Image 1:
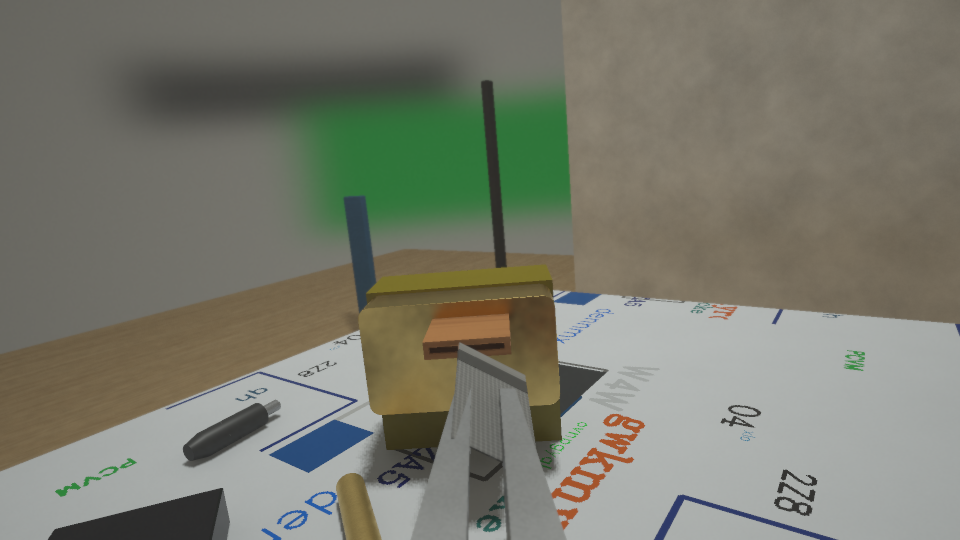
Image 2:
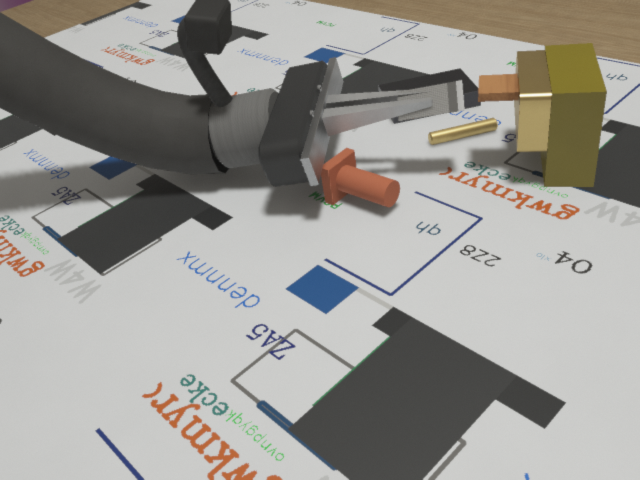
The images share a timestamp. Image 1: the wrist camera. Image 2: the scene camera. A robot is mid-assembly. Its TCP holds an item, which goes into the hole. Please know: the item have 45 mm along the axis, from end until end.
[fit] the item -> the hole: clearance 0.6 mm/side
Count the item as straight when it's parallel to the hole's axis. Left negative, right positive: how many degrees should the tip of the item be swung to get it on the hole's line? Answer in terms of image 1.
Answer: 3.0°
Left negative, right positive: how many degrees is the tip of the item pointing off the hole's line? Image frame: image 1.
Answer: -3.0°
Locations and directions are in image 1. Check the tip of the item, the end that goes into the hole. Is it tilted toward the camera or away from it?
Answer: Toward the camera
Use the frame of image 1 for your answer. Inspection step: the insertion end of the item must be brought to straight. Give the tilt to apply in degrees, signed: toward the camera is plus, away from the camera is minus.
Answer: -7.4°
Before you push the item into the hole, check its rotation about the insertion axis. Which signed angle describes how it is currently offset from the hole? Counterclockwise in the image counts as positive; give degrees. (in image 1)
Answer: -34.4°
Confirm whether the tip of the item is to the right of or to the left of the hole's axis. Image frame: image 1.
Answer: right
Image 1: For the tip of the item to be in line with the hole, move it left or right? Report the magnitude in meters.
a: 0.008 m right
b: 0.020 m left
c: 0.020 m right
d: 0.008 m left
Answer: d
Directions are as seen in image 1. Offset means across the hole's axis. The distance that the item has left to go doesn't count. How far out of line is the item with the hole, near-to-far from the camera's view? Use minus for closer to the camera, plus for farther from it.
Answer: -1 mm
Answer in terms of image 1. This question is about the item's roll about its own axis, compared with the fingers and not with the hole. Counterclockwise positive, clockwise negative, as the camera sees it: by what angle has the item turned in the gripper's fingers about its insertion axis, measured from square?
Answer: -29.3°
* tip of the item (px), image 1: (492, 359)
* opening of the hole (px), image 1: (466, 348)
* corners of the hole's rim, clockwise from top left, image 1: (429, 348), (504, 343), (504, 348), (429, 353)
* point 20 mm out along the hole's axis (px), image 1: (462, 373)
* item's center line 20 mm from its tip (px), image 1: (493, 396)
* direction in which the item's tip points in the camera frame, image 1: [0.00, -0.33, 0.94]
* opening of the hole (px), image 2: (478, 88)
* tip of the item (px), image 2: (463, 95)
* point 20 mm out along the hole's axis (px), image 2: (448, 89)
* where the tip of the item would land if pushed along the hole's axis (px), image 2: (478, 94)
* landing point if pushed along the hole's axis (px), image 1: (492, 348)
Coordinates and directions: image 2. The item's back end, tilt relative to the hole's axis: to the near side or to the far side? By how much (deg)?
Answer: 2.0° to the far side
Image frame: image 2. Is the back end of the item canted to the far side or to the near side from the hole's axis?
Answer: far side
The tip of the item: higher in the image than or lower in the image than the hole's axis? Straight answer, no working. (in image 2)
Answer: lower
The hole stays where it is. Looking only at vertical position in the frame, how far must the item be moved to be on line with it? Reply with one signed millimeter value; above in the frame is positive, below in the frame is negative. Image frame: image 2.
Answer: +4 mm
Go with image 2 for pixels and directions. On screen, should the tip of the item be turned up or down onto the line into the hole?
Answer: down
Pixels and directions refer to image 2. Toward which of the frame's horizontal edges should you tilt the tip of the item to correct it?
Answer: Toward the bottom edge
